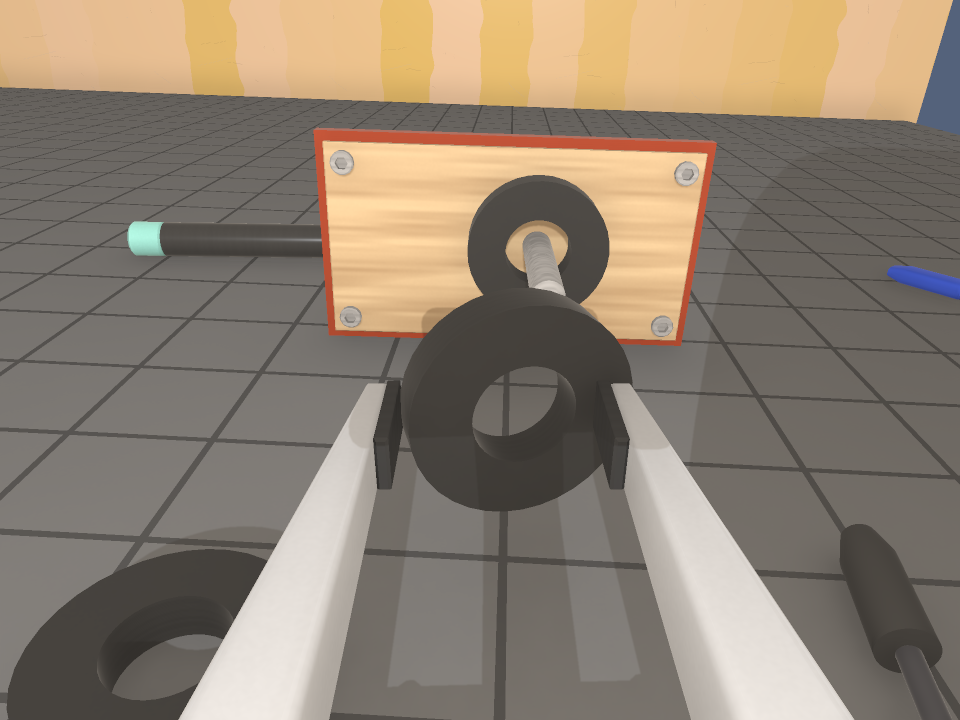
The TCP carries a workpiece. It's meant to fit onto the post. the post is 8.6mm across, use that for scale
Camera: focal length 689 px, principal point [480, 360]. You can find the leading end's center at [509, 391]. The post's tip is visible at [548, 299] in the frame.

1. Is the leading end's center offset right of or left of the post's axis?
Left

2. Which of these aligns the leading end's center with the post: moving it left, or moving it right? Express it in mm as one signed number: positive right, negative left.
11

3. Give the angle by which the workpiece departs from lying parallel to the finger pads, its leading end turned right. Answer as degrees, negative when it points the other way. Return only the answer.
-16

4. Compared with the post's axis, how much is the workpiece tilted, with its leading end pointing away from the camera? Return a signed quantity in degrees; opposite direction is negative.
-3

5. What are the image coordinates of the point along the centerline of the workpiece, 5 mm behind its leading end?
[518, 404]

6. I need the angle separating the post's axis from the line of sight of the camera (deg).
22 deg

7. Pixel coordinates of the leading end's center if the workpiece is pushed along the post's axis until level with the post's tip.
[503, 302]

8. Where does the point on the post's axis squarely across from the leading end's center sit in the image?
[568, 388]

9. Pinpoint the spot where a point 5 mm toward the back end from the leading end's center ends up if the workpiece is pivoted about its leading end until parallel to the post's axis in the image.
[510, 405]
